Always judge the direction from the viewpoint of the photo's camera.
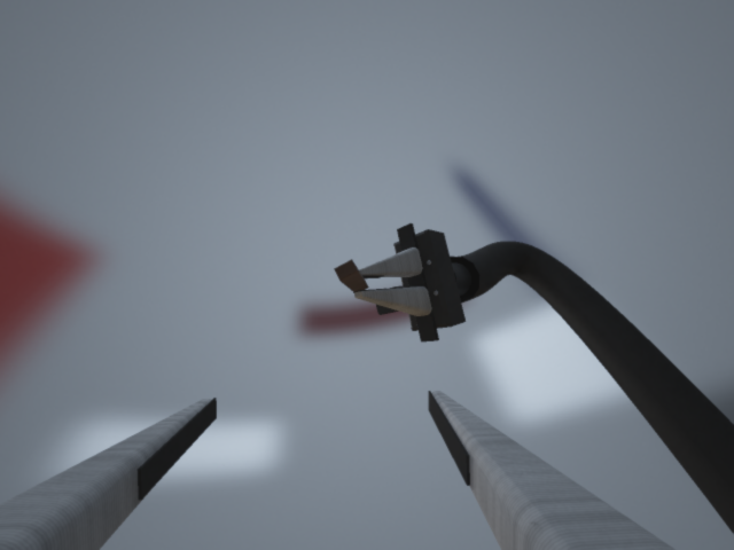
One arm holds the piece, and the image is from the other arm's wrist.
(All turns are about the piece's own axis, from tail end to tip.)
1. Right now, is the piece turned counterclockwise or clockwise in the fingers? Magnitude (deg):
16.9 deg counterclockwise
